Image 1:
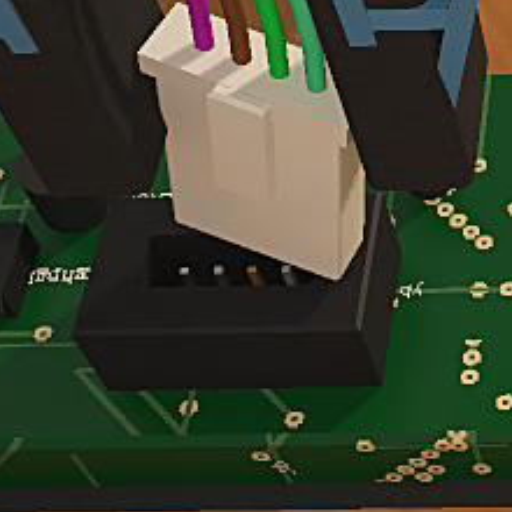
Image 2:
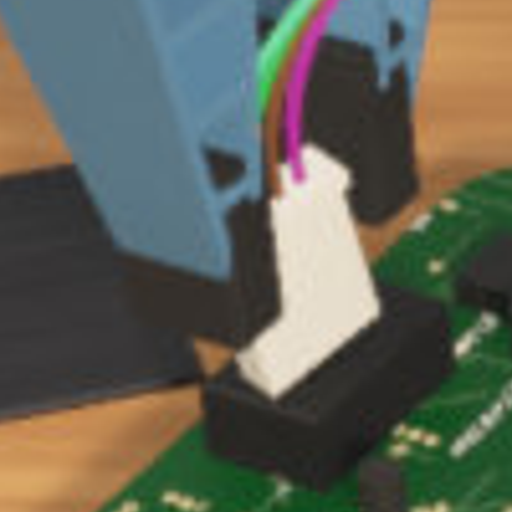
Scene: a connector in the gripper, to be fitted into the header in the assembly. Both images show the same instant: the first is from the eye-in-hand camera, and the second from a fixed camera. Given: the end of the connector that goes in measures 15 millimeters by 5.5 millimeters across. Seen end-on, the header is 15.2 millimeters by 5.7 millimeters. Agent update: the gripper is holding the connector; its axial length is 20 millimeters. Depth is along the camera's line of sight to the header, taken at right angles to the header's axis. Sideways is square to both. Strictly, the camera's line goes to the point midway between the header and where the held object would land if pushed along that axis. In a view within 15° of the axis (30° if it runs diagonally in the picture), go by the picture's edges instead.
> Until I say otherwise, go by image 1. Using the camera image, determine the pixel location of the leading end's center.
(270, 229)
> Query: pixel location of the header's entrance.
(230, 259)
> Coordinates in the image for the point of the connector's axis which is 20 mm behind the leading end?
(260, 68)
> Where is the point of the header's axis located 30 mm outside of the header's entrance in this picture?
(103, 2)
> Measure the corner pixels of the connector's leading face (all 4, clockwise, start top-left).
(203, 177), (365, 237), (338, 283), (172, 222)
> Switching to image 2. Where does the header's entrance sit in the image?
(325, 340)
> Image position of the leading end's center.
(311, 344)
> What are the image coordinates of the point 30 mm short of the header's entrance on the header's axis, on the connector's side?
(297, 93)
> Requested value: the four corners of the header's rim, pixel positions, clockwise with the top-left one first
(261, 371), (343, 296), (388, 310), (306, 385)
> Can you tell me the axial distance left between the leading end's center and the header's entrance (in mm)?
2 mm
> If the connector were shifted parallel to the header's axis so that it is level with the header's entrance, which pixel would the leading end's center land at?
(313, 363)
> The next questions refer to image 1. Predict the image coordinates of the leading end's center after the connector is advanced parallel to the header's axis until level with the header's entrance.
(277, 246)
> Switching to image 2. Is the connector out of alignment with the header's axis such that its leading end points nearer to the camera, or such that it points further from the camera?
Further
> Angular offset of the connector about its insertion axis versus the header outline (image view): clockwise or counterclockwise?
clockwise
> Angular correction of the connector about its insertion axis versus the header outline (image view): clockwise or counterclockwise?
counterclockwise
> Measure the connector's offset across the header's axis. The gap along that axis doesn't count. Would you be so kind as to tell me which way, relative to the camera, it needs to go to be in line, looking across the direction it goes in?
Away from the camera
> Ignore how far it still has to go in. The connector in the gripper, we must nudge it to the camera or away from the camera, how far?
Away from the camera, 4 mm.
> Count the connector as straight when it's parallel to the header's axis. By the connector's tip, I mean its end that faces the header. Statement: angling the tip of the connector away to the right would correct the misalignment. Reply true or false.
false
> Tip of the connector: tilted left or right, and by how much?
Right by 8°
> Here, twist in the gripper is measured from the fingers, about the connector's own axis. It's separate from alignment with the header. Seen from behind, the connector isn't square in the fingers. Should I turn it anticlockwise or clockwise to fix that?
anticlockwise
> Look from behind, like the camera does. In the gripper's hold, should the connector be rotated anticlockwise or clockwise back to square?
It should be rotated anticlockwise by 17 degrees.
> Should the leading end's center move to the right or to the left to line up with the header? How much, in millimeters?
Right, 1 mm
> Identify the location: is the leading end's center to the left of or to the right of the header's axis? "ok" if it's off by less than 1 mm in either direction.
Left
